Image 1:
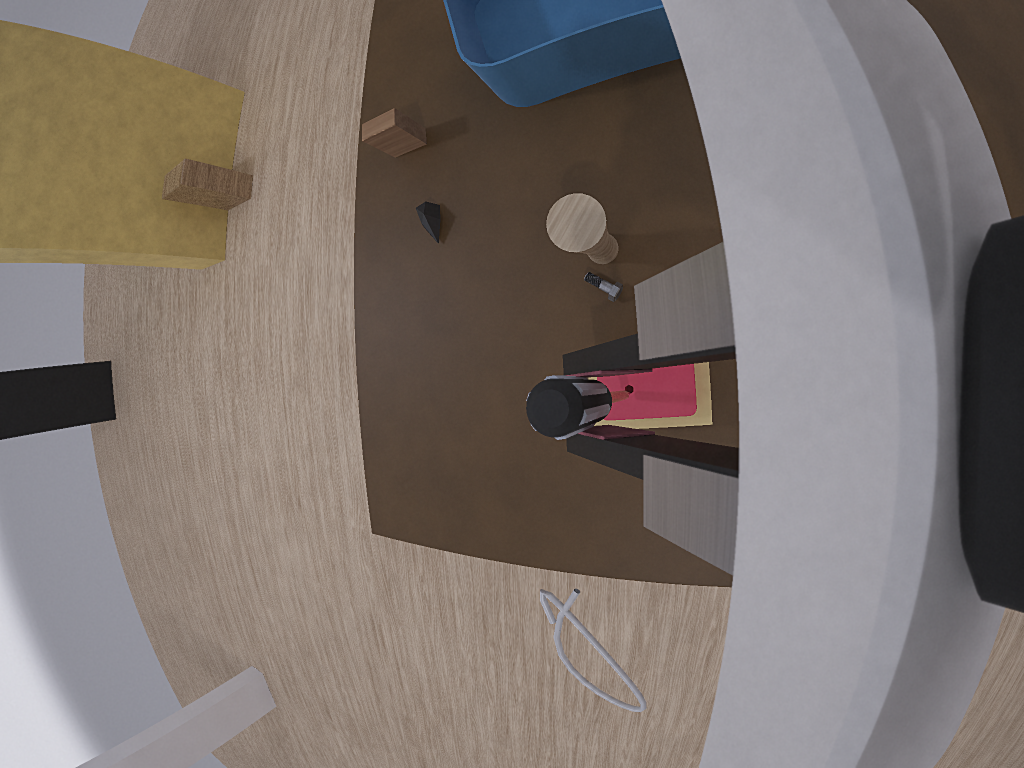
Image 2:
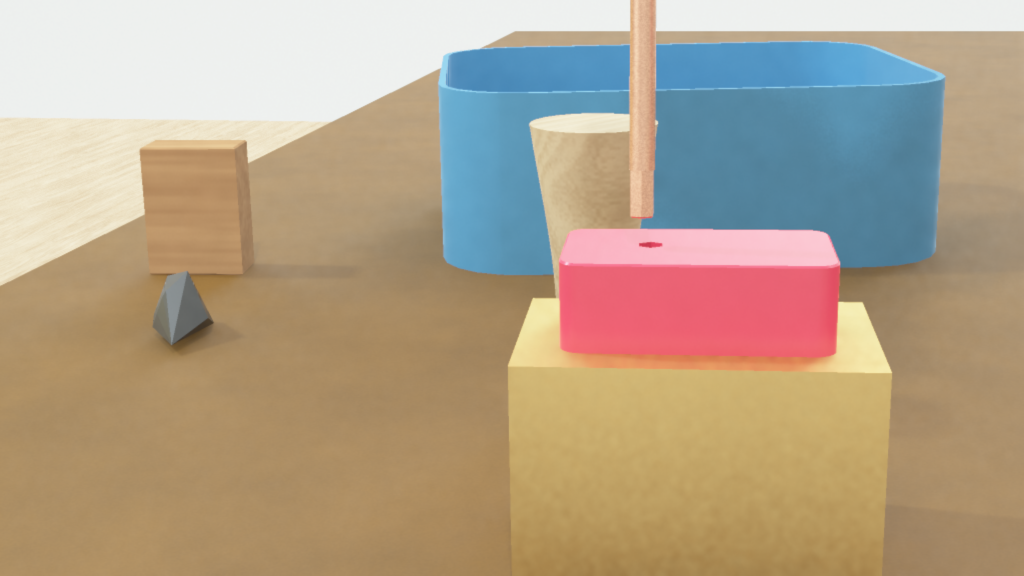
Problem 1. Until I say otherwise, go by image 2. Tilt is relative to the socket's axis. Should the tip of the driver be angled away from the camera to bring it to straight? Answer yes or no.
yes
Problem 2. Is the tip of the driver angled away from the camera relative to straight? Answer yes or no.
no
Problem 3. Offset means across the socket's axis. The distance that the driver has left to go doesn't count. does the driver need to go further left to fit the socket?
no
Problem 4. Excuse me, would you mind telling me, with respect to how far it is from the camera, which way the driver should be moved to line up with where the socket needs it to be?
Farther from the camera
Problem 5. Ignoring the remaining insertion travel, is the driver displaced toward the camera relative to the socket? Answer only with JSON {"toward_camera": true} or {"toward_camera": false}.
{"toward_camera": true}
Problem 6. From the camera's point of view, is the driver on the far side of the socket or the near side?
The near side
